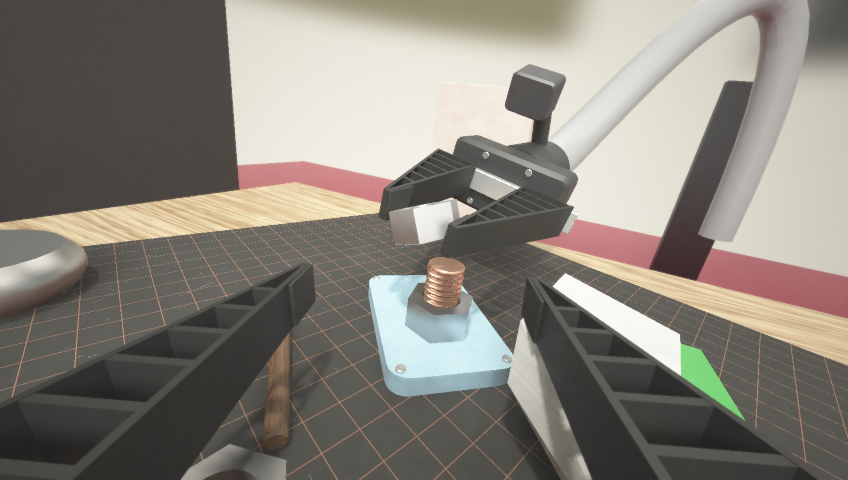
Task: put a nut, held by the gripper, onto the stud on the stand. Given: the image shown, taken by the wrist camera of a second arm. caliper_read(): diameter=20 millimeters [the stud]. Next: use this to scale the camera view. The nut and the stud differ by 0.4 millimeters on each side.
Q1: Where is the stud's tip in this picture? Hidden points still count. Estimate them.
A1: (446,264)

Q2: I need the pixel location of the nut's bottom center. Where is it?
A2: (429,237)

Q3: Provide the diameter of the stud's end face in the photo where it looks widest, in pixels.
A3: 35

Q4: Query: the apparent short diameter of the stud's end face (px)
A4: 14

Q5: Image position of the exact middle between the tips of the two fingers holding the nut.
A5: (414,222)

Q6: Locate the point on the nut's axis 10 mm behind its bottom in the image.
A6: (425,218)

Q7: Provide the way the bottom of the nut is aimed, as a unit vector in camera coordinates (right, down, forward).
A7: [0.18, 0.97, 0.14]

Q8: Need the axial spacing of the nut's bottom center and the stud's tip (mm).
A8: 11.0

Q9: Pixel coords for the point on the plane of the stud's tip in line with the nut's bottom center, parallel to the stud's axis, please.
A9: (426,256)

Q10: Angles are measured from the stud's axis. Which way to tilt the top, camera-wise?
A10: Toward the camera.

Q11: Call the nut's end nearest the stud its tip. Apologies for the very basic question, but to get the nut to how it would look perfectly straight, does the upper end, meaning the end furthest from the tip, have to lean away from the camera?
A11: No

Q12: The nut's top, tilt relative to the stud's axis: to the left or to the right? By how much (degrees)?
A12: 19° left

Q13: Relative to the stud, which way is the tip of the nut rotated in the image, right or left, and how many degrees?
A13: Right, 19 degrees

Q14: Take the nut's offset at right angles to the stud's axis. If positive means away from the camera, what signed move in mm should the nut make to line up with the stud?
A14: -5.7 mm

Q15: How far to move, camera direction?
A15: 5.7 mm toward the camera.

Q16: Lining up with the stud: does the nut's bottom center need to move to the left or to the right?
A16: Right

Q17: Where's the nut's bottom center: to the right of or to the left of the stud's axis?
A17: Left
